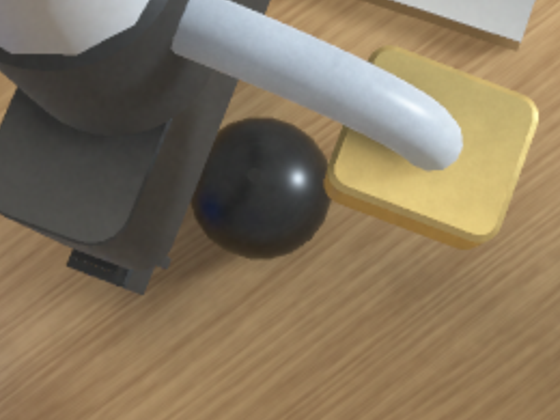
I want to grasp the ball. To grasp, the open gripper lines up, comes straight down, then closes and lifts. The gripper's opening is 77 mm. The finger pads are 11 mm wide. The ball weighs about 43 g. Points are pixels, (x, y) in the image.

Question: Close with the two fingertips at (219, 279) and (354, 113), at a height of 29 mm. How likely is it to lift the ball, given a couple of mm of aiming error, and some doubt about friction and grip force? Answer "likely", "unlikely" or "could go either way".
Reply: likely
